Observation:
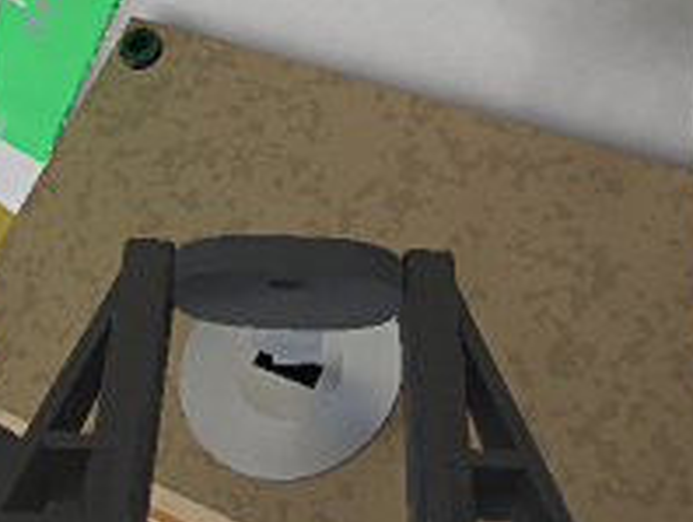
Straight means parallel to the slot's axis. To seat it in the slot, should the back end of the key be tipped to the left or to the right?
left

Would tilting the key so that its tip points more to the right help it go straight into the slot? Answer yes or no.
yes

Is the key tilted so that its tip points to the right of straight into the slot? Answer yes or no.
no

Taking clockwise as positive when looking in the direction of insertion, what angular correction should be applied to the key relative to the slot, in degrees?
24°

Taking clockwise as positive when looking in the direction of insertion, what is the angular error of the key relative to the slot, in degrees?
-24°

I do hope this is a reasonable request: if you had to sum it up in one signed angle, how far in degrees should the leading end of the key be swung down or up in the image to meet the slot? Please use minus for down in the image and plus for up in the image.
-9°

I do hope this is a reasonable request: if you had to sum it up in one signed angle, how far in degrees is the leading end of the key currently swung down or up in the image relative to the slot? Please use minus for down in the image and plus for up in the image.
+9°
